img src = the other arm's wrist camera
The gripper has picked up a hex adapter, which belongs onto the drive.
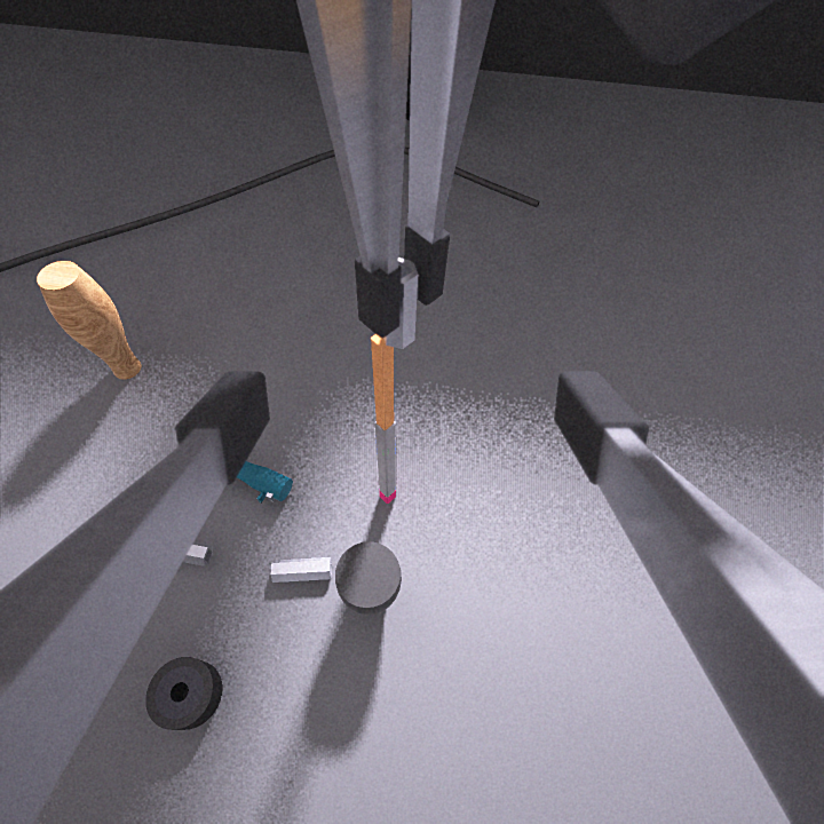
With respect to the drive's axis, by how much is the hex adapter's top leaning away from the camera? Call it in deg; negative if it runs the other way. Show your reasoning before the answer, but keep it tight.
Bottom at [398, 336]
10 mm back along its center line: [398, 318]
If it were straight, that would be at [398, 319]
The difference has a component of 0.9 px further from the camera
At about 2.13 px/mm, that's 0.9 / 2.13 = 0.4 mm
Its top leans asin(0.4 / 10) = 2° that way, so its bottom points nearer to the camera
=> 2
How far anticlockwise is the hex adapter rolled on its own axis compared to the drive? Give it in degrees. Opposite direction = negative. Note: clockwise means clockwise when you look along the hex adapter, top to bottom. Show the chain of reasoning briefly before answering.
Across its bottom, its midline runs from [386, 345] to [409, 328]
Matched to the drive, that would run from [387, 345] to [409, 328]
So it's rolled about 1° clockwise
=> -1
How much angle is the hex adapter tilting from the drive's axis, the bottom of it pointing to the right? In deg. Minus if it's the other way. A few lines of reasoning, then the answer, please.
Bottom at [398, 336]
10 mm back along its center line: [398, 318]
If it were straight, that would be at [398, 319]
The difference has a component of 0.1 px to the right
At about 2.75 px/mm, that's 0.1 / 2.75 = 0.0 mm
Its top leans asin(0.0 / 10) = 0° that way
=> 0
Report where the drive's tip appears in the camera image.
[382, 338]
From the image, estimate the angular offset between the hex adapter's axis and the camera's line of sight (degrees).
41
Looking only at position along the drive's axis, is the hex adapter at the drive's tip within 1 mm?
Yes
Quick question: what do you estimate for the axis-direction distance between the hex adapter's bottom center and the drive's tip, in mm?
0.9
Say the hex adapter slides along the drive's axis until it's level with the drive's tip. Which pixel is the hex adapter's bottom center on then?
[398, 338]
